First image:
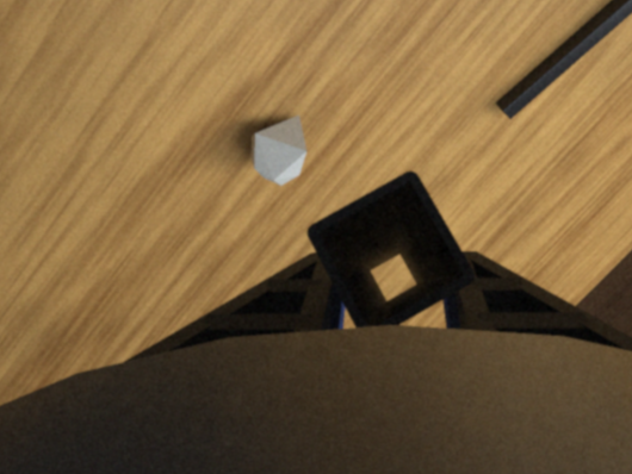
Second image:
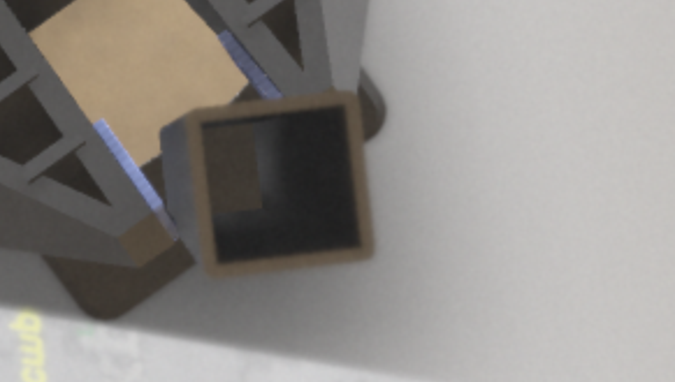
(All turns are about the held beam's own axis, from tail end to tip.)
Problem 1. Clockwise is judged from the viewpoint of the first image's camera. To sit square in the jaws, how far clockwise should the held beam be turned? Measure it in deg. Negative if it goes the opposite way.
29

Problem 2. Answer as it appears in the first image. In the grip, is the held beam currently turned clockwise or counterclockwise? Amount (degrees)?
counterclockwise, 29°

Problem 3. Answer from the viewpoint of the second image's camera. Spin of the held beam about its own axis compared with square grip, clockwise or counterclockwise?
clockwise

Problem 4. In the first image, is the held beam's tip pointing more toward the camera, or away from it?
away
